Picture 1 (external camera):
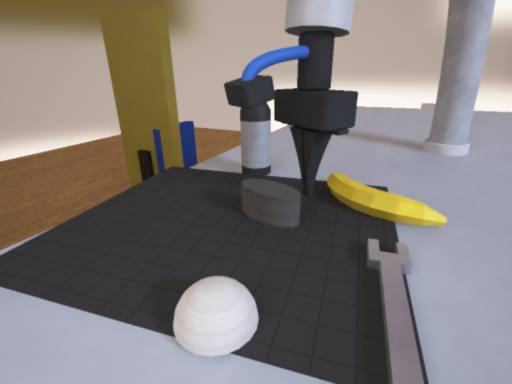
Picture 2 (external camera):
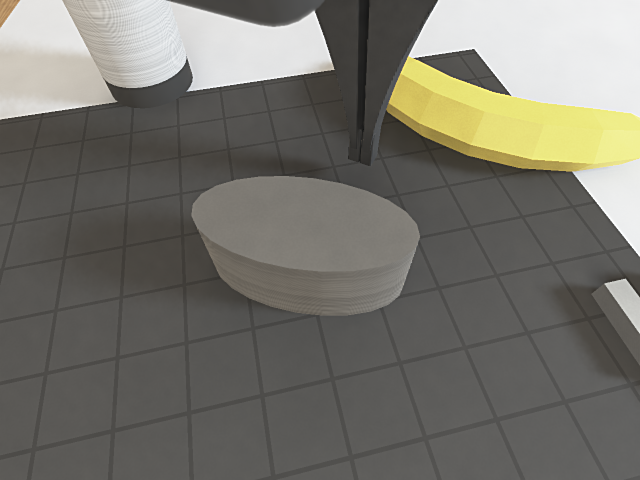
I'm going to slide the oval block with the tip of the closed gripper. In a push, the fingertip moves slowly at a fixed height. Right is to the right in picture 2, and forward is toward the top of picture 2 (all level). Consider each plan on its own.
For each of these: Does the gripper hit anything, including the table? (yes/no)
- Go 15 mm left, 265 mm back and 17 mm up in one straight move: yes
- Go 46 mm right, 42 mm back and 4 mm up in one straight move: no
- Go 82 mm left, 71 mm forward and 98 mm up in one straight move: no
